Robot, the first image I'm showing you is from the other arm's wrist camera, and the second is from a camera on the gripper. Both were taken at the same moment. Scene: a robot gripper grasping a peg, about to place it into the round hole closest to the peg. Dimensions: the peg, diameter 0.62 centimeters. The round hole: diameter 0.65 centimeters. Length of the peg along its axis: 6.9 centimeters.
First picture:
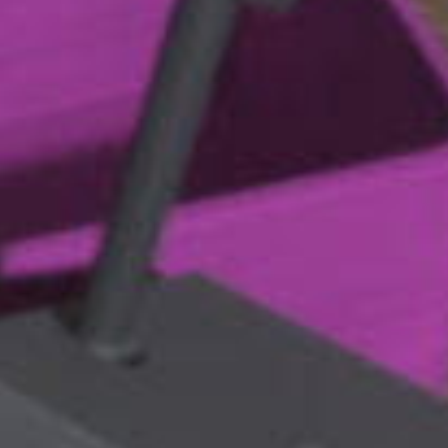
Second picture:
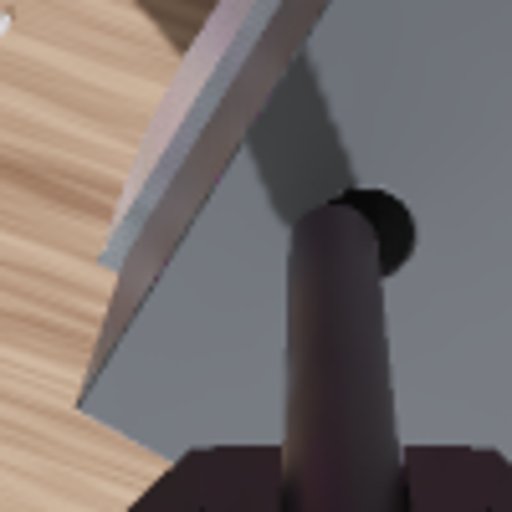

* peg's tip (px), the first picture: [99, 334]
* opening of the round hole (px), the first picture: [117, 349]
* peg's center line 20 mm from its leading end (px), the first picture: [154, 160]
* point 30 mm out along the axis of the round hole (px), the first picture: [196, 83]
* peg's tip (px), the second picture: [333, 247]
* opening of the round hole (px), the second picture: [367, 233]
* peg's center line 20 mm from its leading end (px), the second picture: [337, 352]
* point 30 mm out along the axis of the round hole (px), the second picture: [370, 392]
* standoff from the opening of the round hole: 1.3 mm
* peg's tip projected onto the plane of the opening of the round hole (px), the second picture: [333, 241]
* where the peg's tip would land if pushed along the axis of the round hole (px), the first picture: [96, 345]

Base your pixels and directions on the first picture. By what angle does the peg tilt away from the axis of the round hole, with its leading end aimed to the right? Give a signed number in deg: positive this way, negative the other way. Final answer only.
-1
